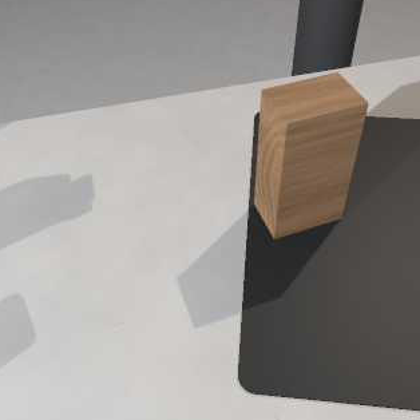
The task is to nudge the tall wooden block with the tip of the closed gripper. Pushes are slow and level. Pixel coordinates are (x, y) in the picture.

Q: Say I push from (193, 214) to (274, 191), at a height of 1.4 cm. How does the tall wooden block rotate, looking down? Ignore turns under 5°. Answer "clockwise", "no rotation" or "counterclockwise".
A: clockwise
